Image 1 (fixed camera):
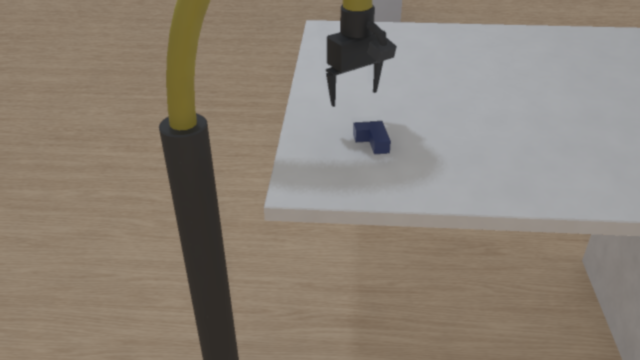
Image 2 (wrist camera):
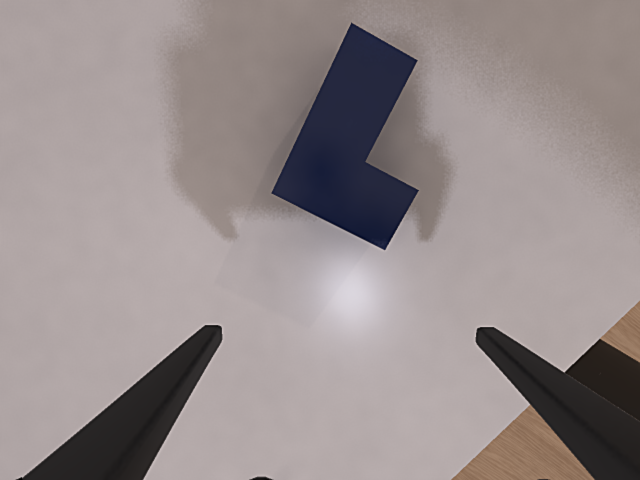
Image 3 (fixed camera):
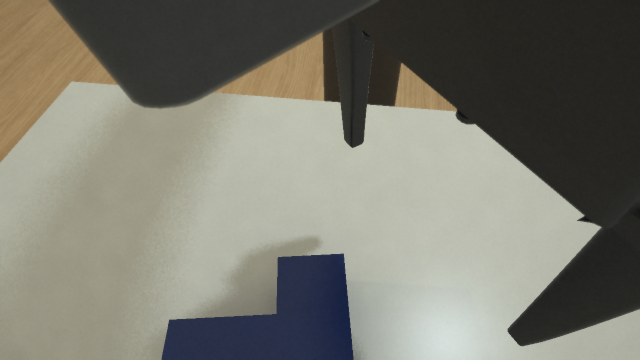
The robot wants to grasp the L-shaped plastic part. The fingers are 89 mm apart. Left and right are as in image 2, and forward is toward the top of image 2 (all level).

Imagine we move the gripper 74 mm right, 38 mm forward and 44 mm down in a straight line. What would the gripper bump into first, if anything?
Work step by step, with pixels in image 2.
Path of the gripper's tip: (348, 334) to (503, 212)
Height above the table: 59 mm to 15 mm
After 72 mm, a finger hits the L-shaped plastic part at (362, 228).
Answer: The L-shaped plastic part
